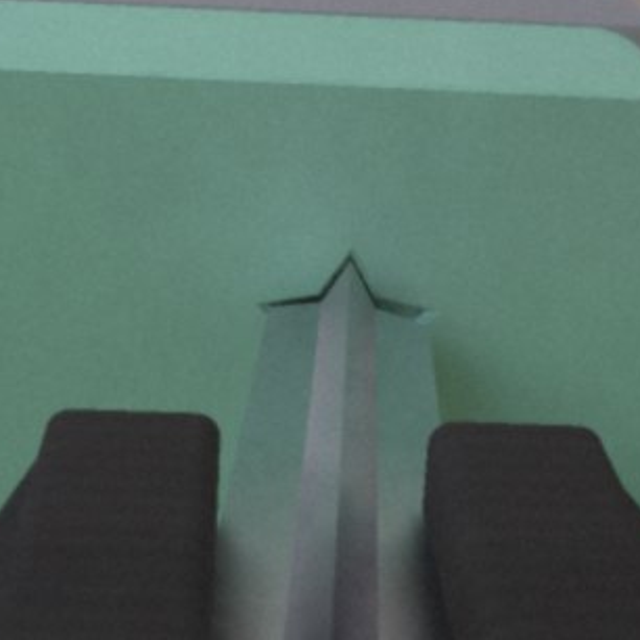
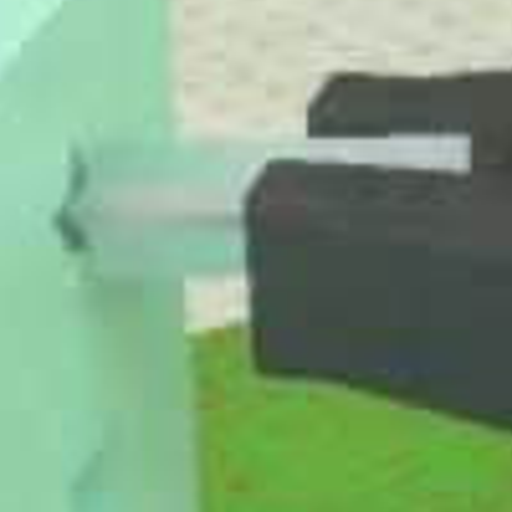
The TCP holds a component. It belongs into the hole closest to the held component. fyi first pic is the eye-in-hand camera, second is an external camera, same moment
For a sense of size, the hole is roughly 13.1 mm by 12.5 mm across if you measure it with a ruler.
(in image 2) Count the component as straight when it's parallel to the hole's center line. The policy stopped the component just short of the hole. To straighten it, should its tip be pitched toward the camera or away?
Its tip should be pitched toward the camera.

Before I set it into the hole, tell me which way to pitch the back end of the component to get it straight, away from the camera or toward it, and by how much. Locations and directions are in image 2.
Away from the camera by 11°

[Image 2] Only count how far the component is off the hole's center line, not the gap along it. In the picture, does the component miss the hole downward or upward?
It misses upward in the picture.

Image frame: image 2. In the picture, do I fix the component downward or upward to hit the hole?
Fix it downward in the picture.

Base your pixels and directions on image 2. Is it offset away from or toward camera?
Toward

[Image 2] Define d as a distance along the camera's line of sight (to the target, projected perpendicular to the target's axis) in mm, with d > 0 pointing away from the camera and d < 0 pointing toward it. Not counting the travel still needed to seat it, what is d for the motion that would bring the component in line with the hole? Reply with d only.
0.7

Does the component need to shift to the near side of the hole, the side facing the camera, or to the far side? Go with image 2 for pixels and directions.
far

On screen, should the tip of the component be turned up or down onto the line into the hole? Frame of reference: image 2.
up

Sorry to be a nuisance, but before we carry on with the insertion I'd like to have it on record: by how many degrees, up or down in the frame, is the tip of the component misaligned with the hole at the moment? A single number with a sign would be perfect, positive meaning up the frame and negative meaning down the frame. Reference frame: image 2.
-4°
